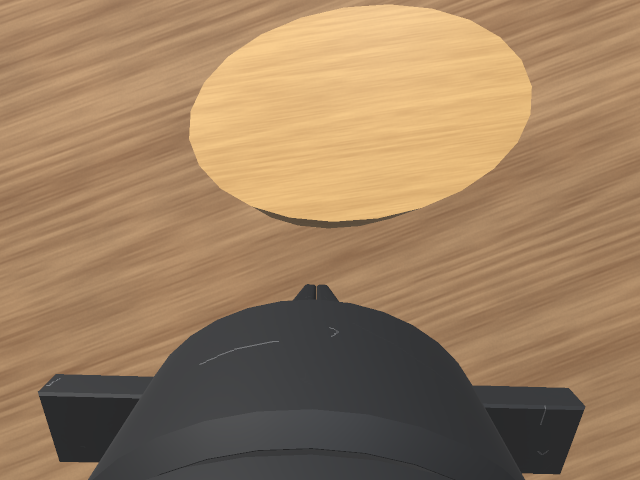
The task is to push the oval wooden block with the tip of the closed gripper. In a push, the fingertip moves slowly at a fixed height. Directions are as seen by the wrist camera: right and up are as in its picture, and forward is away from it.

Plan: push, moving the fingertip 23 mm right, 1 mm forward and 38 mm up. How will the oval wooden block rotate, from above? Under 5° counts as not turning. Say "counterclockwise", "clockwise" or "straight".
counterclockwise

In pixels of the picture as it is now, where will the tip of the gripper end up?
[376, 192]

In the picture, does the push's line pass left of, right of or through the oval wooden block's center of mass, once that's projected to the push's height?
Right of it

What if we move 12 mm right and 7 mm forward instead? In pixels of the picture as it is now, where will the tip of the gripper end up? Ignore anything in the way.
[347, 289]
